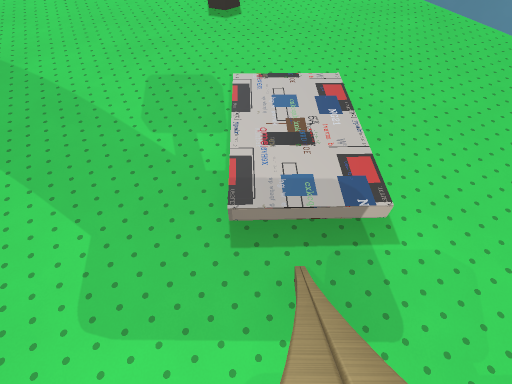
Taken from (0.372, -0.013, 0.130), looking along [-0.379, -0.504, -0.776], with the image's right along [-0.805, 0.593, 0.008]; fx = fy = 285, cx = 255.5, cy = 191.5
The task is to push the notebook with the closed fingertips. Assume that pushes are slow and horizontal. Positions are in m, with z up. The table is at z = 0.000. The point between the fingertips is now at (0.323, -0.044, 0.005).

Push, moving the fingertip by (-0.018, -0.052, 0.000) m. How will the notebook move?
It slides, and turns clockwise by about 10° (seen from above).
